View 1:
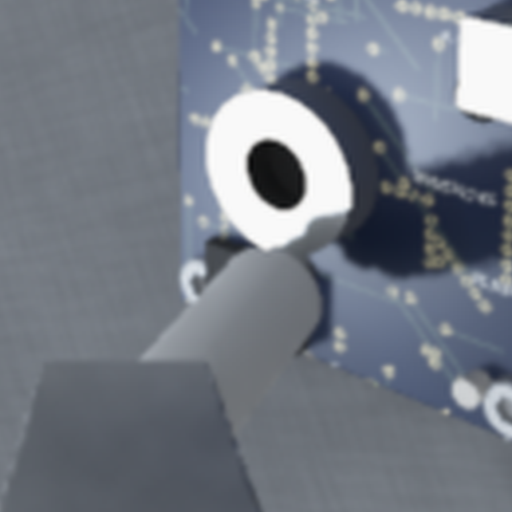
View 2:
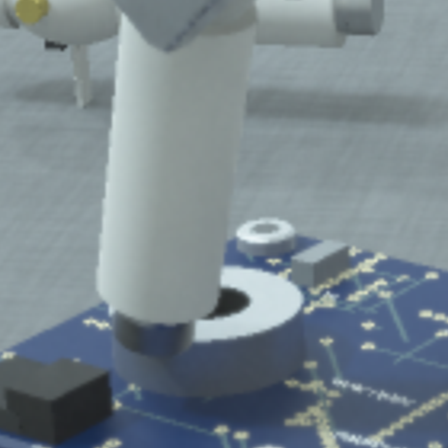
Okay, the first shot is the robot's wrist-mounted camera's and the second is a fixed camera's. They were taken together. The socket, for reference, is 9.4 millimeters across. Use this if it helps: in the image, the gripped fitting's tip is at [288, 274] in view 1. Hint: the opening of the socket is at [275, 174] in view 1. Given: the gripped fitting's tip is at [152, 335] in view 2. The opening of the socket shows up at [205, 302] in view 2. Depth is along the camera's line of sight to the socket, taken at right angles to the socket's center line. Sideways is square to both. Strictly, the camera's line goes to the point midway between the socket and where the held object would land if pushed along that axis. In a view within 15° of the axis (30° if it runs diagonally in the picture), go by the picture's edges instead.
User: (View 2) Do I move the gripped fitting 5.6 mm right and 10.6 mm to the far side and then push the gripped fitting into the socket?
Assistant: No. Swing the gripped fitting's back end 9.9° left and 10.3° to the far side, pivoting on its tip. Then make that move, and push it straight in.
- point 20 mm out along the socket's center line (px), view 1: [167, 233]
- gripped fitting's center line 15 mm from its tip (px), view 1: [238, 335]
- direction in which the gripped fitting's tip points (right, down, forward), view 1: [0.50, -0.27, 0.82]
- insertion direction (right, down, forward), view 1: [0.70, -0.22, 0.68]
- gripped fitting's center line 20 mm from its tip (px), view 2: [173, 156]
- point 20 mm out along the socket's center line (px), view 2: [191, 113]
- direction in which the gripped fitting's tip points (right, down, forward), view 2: [-0.19, 0.74, 0.65]
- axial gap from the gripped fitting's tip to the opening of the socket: 1.1 mm
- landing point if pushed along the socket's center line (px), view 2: [153, 345]
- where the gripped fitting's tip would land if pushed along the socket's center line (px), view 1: [293, 271]
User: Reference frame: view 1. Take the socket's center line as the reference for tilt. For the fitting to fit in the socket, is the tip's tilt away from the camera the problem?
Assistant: Yes
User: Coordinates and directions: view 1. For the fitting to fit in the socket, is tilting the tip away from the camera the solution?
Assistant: No
